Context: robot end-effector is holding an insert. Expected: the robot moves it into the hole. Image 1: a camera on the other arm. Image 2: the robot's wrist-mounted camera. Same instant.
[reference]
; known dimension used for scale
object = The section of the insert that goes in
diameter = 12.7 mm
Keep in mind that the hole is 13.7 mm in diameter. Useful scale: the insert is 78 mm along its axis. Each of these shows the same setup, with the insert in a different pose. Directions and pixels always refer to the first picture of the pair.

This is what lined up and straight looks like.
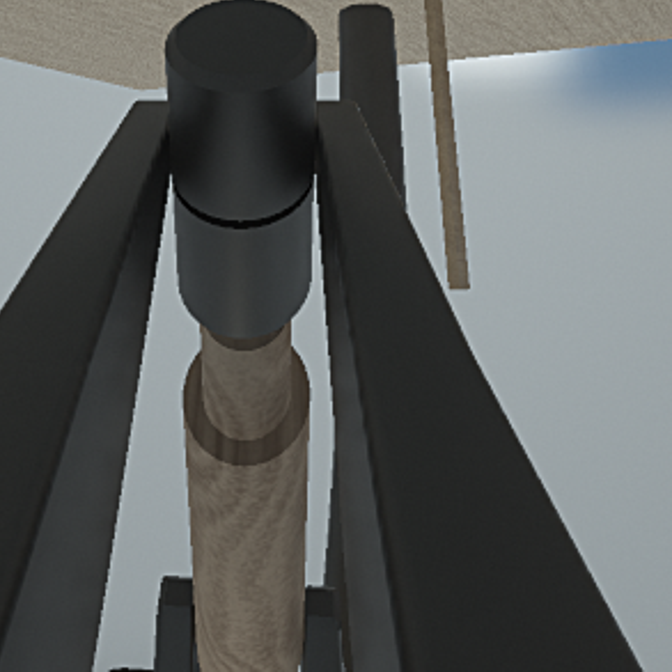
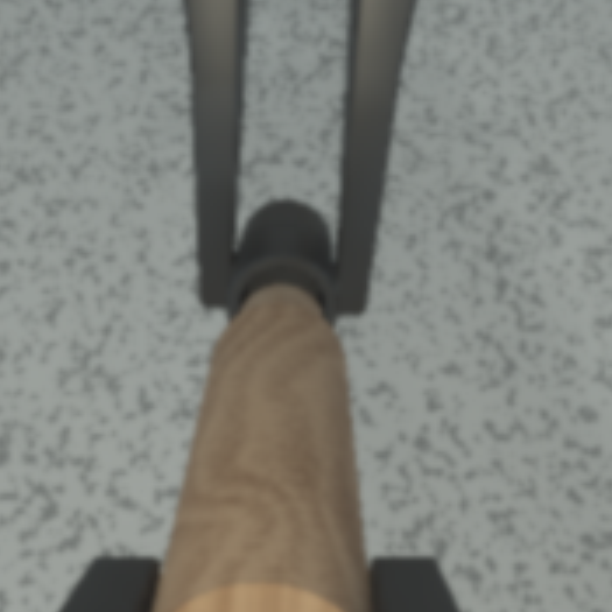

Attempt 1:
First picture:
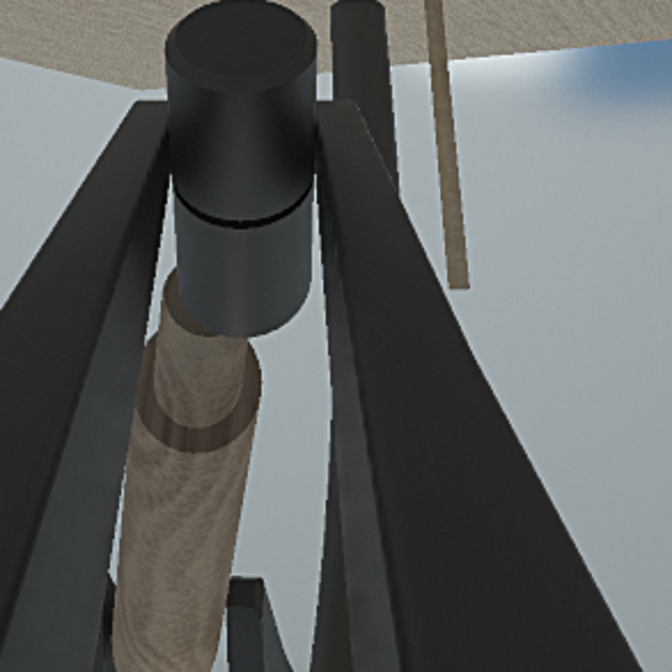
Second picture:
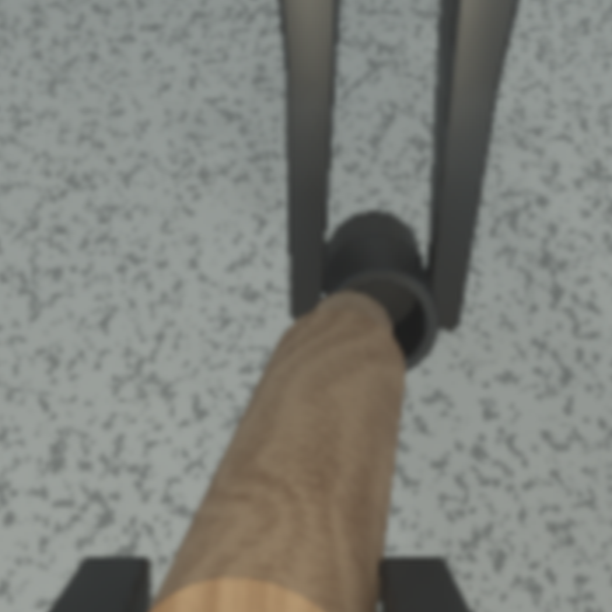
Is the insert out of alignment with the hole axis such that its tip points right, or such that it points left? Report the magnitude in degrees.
7 deg right

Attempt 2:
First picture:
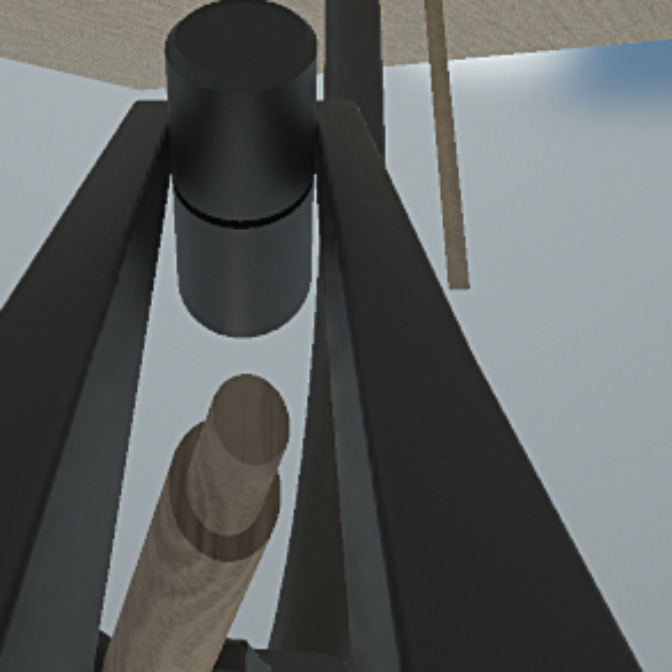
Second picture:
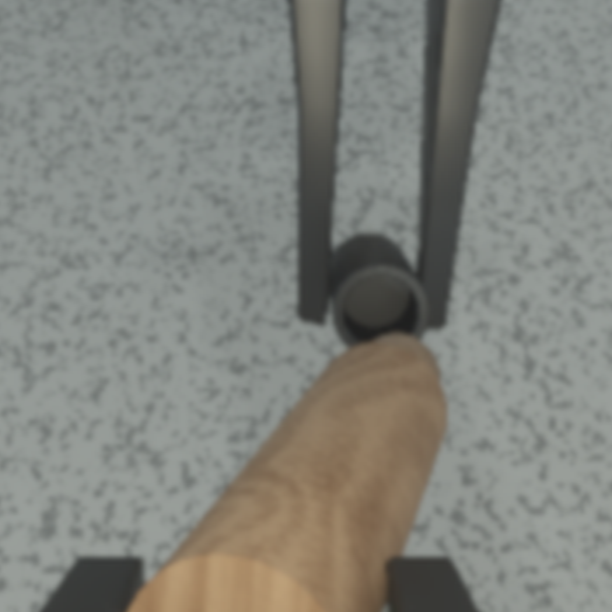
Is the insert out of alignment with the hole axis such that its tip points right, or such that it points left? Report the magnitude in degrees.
15 deg right

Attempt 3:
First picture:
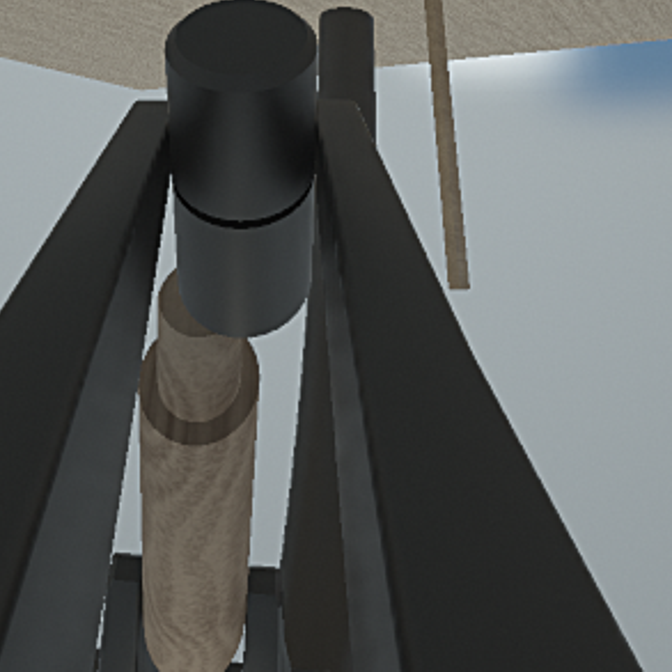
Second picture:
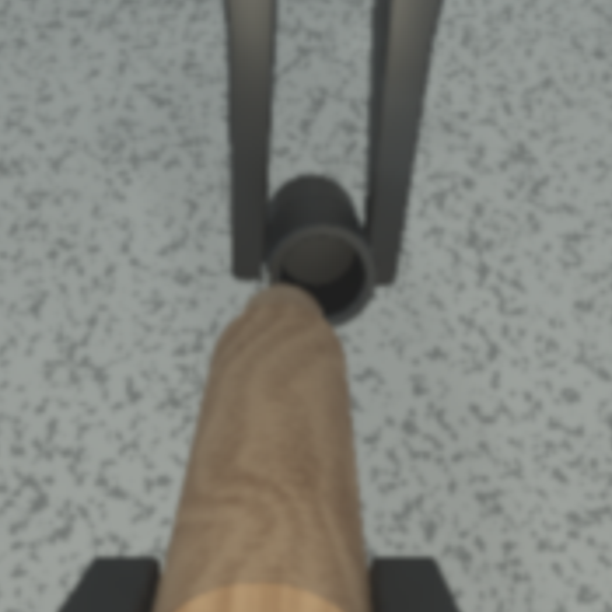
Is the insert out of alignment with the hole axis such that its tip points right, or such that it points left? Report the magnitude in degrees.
3 deg right

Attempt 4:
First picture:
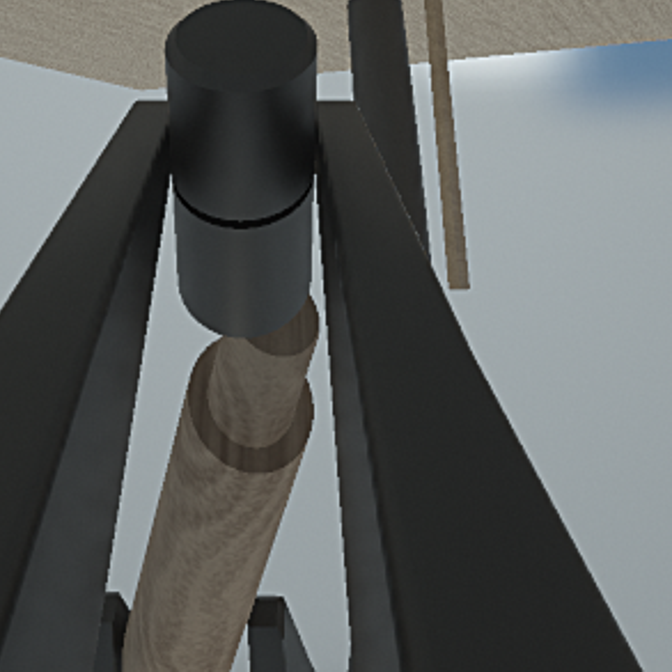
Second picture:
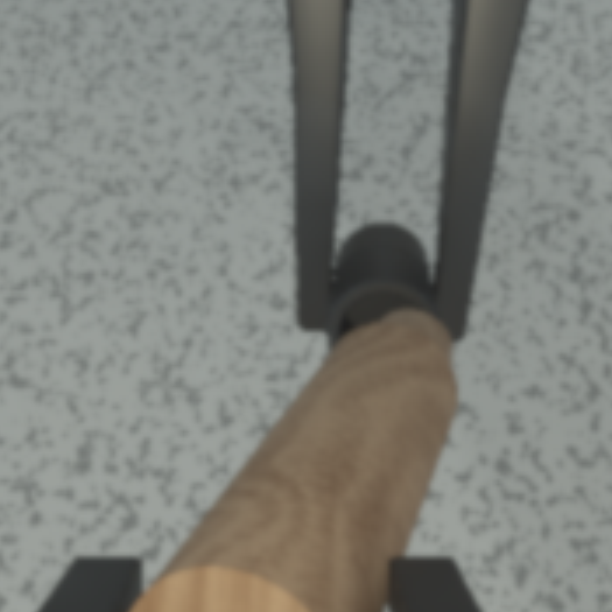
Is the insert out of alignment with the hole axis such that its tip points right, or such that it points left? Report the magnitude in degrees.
12 deg right
